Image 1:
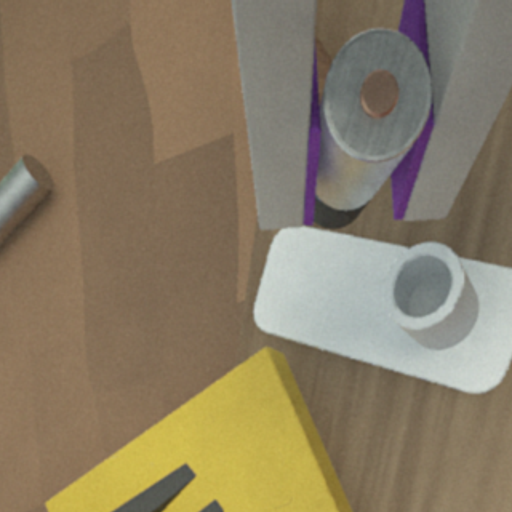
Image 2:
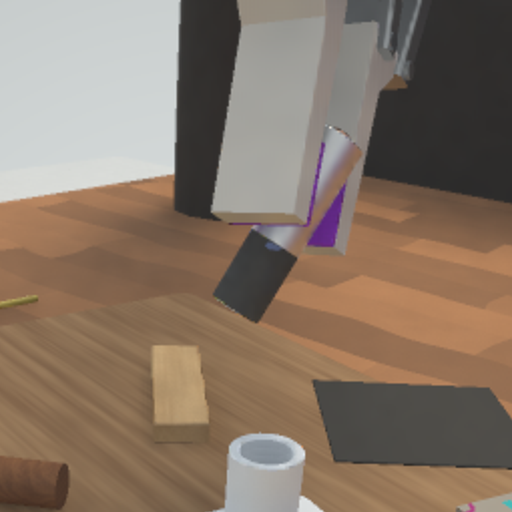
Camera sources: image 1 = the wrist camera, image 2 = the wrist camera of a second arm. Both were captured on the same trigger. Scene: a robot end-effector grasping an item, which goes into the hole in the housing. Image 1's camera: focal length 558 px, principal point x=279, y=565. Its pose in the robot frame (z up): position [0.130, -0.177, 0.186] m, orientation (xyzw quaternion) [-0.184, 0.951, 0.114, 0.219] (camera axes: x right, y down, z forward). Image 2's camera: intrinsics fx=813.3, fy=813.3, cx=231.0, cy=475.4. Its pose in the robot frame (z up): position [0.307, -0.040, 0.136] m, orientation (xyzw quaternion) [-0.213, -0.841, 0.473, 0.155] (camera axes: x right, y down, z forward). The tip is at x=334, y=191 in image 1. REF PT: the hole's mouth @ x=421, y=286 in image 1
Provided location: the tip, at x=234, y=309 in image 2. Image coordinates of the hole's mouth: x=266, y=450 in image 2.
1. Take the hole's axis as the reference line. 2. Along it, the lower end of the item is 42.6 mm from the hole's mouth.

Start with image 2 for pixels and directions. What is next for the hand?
Tilt the item's tail end 28° left and 16° towards the camera, pivoting on its tip. Shift the item 12.0 mm right and 2.3 mm away from the camera. Then guide it straight in.
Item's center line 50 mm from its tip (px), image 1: x=378, y=96
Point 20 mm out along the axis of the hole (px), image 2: x=272, y=387
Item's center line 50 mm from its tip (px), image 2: x=339, y=137
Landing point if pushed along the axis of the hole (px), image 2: x=225, y=450
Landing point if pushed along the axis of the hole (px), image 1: x=390, y=260
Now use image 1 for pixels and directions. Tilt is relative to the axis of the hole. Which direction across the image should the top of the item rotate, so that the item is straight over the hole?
Left
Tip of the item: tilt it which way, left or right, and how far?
28° to the right
